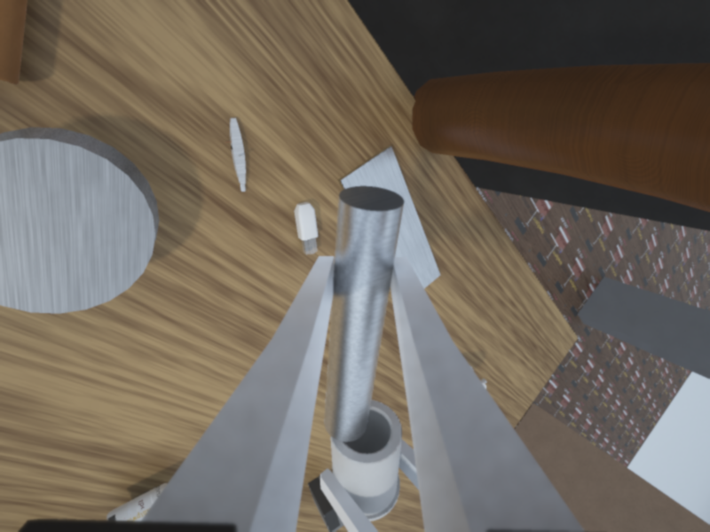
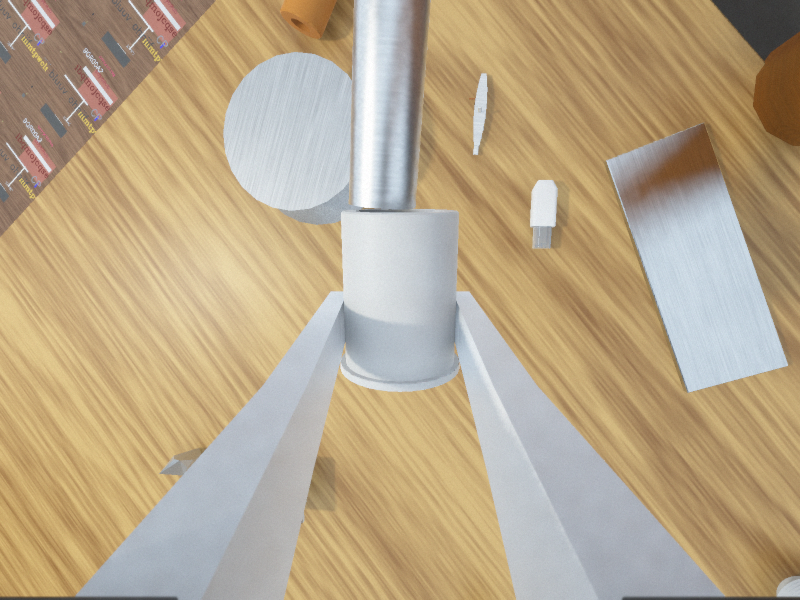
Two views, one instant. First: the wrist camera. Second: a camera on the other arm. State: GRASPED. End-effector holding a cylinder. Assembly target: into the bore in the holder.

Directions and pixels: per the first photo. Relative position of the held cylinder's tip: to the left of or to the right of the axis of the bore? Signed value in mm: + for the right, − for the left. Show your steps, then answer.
Tip at (345, 421), bore at (366, 428)
Gap along the axis ≈ 1.1 mm
Pushed straight in, it lands at (345, 423)
Its miss has a component of 20.4 px to the left
Scale that way ≈ 2.36 px/mm
Offset = 20.4 / 2.36 = 8.6 mm
Final answer: -8.6
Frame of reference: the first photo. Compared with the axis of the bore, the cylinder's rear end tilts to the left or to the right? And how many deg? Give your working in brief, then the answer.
Tip at (345, 421)
50 mm back along its center line: (355, 334)
If it were straight, that would be at (343, 333)
The difference has a component of 12.4 px to the right
At about 2.82 px/mm, that's 12.4 / 2.82 = 4.4 mm
Its rear end leans asin(4.4 / 50) = 5° that way, so its tip points to the left
Final answer: Right, 5 deg
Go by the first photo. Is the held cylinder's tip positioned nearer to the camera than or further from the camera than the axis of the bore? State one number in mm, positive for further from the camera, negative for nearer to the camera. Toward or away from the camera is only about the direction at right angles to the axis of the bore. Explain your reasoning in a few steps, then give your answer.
The first photo: tip at (345, 421), bore at (366, 428)
The second photo: tip at (382, 205), bore at (400, 210)
Let g be the gap along the axis, d the offset away from the first photo's camera, and s the offset to the right in the first photo
s ≈ -8.7 mm
In the first photo it looks 2.4 mm out along the axis: 0.57 g + 0.82 d + 0.04 s = 2.4
In the second photo it looks 1.4 mm out along the axis: 1.0 g + 0.03 d - 0.03 s = 1.4
Solving: g = 1.1 mm, d = 2.6 mm
Final answer: 2.6
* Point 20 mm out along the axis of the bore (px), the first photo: (366, 397)
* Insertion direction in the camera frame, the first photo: [0.00, 0.85, 0.53]
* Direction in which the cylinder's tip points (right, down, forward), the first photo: [-0.08, 0.84, 0.53]
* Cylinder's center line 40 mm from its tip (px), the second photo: (390, 40)
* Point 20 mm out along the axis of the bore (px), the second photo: (400, 128)
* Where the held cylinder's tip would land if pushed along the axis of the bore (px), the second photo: (382, 209)
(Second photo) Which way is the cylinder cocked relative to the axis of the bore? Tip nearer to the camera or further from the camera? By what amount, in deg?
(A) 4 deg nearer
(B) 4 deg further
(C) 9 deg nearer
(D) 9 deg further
B
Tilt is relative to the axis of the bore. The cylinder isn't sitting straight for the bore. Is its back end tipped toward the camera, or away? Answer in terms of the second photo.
Toward
